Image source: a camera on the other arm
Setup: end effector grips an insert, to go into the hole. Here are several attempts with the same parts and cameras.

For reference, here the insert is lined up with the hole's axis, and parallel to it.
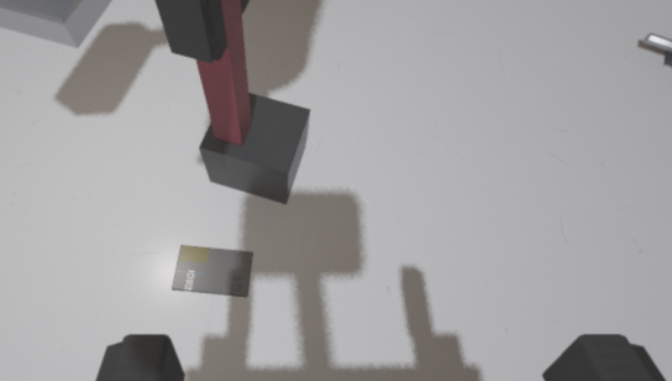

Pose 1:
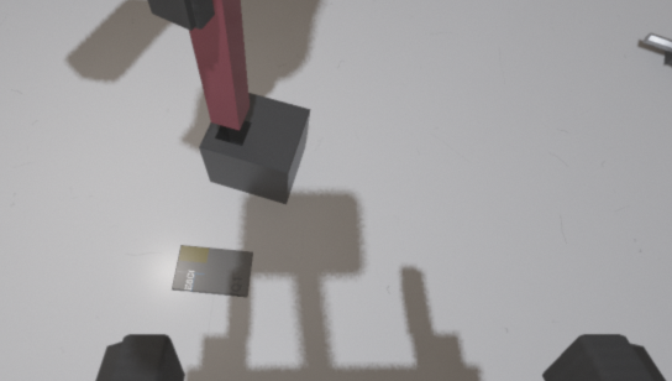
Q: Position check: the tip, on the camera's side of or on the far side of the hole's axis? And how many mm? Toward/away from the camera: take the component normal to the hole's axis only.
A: Far side, 0.1 mm

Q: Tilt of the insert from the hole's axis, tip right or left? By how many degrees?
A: Left, 0.2 degrees

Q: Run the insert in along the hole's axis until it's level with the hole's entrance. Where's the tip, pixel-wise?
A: (233, 130)

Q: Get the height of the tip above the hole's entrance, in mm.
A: 14.2 mm

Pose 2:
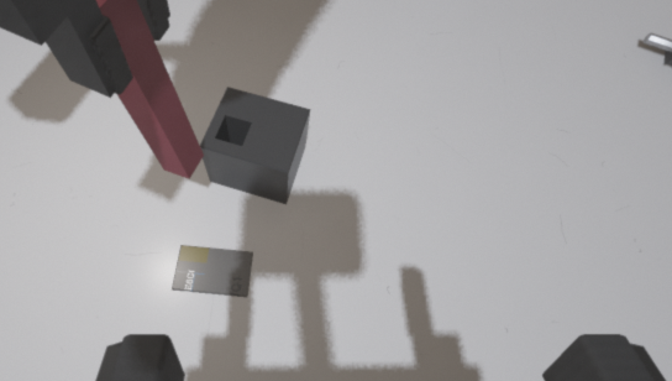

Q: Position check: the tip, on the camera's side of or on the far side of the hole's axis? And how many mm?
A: Camera's side, 11.5 mm

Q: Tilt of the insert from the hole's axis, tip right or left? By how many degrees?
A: Right, 3.6 degrees

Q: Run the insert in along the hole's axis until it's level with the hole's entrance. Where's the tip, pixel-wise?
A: (184, 164)

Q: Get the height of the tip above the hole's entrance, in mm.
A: 1.4 mm

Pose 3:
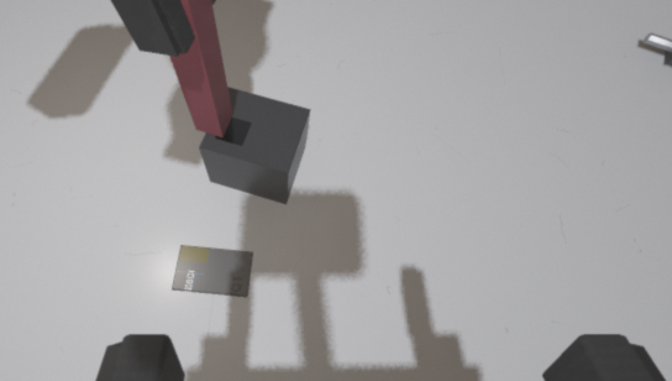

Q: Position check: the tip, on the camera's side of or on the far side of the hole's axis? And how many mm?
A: Far side, 6.0 mm

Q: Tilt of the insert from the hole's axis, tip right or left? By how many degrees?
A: Right, 1.0 degrees

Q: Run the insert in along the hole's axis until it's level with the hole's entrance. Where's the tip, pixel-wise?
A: (215, 123)

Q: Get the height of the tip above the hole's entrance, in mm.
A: 1.6 mm

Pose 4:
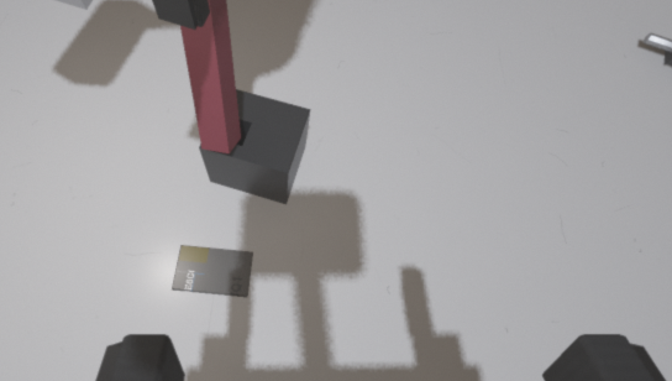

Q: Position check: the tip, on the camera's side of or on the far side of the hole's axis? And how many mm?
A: Camera's side, 8.7 mm

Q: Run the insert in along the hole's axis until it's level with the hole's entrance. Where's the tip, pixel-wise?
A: (222, 147)

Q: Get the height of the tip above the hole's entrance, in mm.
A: 4.3 mm

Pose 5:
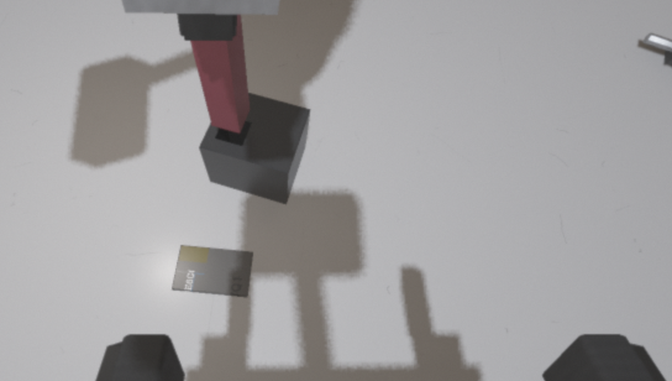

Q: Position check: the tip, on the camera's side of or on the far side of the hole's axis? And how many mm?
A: 0.0 mm

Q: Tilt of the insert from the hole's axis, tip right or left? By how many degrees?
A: Right, 0.1 degrees

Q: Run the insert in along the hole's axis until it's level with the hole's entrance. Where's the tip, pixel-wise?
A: (233, 130)

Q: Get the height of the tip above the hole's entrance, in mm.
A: 11.8 mm

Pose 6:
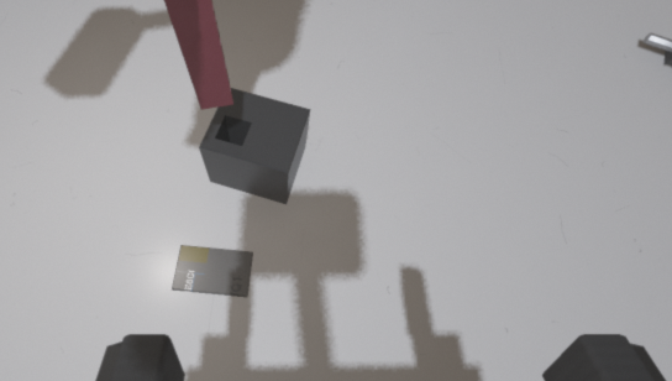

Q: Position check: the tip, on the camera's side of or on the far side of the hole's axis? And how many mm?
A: Far side, 2.1 mm

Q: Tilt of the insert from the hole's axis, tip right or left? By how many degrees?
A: Right, 2.2 degrees

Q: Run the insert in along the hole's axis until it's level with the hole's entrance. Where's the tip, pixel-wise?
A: (222, 128)

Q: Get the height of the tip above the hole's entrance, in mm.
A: 28.3 mm

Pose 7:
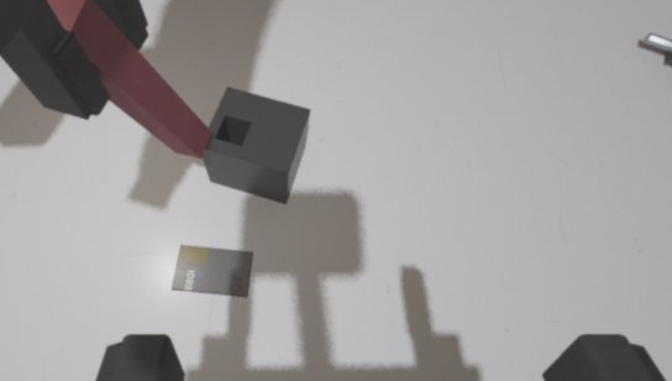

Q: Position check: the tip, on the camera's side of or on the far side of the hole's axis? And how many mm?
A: Camera's side, 4.8 mm

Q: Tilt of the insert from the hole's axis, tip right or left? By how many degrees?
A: Right, 14.1 degrees

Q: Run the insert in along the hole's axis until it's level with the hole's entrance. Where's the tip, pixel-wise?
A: (195, 147)

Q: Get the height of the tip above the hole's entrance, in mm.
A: 5.4 mm
